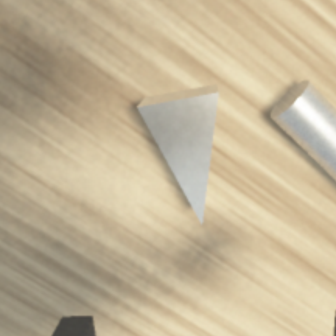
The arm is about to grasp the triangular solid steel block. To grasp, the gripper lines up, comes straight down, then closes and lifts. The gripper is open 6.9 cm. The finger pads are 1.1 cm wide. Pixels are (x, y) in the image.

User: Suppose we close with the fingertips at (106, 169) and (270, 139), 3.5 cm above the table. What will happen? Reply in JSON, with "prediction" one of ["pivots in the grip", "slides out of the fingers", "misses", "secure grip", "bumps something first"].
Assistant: {"prediction": "misses"}
